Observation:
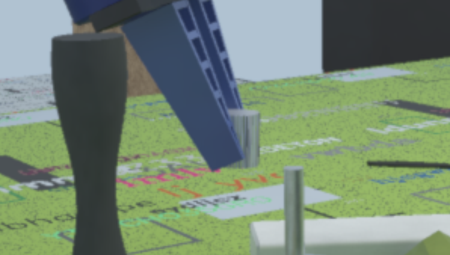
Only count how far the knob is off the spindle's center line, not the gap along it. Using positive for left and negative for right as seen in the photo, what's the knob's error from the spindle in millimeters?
+19.8 mm

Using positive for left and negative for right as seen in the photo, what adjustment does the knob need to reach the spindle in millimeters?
-19.8 mm
